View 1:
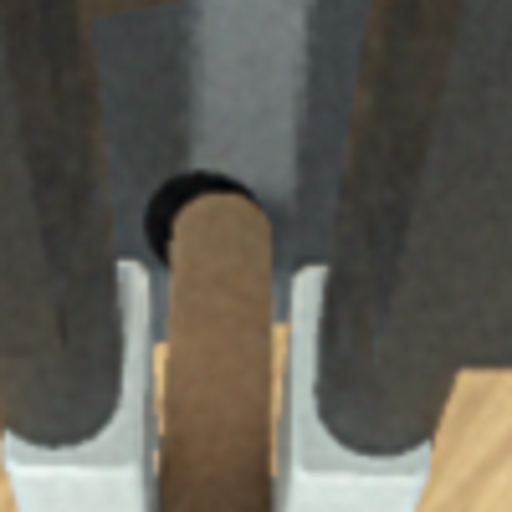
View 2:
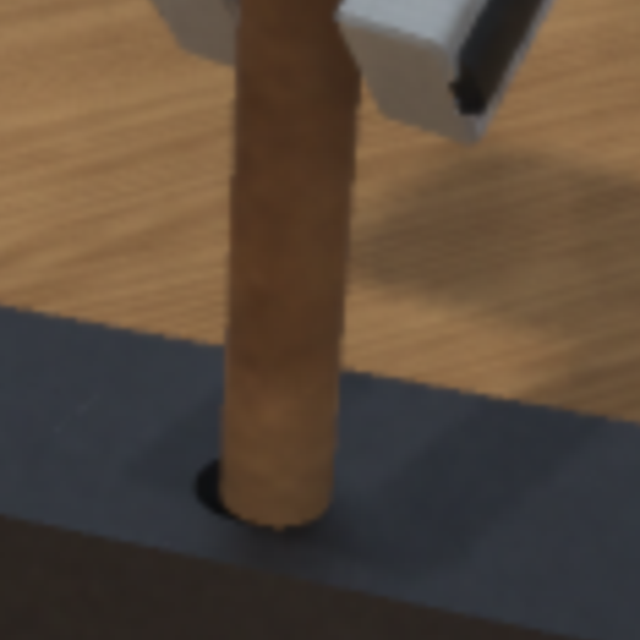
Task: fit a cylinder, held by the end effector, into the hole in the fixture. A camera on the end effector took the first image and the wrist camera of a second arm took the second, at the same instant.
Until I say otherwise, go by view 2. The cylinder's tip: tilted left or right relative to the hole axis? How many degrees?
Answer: Left, 1 deg

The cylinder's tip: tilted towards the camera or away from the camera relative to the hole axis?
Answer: Away

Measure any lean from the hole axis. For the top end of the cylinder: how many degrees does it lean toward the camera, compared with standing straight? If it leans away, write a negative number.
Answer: +5°

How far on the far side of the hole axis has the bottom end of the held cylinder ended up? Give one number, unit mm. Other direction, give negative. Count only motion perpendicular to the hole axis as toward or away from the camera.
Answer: -1

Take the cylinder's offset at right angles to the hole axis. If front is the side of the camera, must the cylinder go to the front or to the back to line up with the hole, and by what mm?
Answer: To the back, 1 mm.
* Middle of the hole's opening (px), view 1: (204, 226)
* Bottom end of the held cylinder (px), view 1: (222, 237)
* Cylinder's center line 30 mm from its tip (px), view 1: (216, 441)
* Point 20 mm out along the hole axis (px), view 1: (183, 339)
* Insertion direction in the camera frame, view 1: [0.08, -0.58, 0.81]
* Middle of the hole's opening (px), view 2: (262, 486)
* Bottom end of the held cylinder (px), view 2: (276, 491)
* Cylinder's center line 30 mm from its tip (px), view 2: (294, 149)
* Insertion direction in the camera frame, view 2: [-0.01, 0.87, 0.49]
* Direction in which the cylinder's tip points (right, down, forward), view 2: [-0.03, 0.82, 0.57]
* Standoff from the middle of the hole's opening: 1 mm
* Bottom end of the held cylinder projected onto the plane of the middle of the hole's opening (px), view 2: (275, 497)
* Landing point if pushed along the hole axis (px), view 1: (222, 234)

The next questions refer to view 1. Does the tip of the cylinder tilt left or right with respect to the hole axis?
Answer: Left
